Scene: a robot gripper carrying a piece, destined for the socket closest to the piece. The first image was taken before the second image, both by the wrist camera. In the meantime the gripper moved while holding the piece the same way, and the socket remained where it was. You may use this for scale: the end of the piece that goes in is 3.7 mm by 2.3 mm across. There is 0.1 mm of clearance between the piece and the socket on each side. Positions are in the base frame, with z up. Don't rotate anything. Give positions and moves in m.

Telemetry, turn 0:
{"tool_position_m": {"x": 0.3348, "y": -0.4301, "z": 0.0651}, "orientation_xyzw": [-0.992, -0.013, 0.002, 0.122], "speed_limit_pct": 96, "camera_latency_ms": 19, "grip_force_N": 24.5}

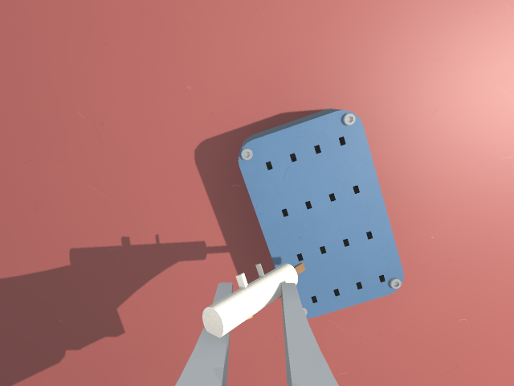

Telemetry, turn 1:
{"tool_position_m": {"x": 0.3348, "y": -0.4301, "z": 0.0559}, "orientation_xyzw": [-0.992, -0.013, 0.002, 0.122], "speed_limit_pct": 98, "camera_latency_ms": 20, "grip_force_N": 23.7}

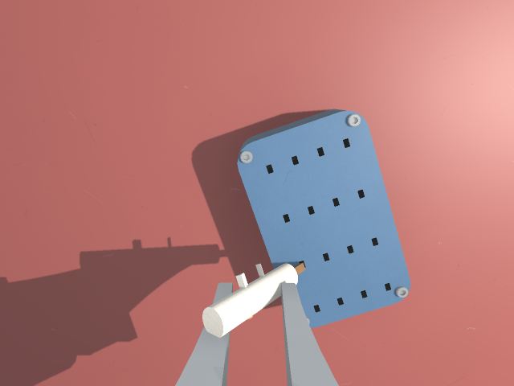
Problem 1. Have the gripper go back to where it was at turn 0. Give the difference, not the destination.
{"x": 0.0000, "y": 0.0000, "z": 0.0092}
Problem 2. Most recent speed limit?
98%
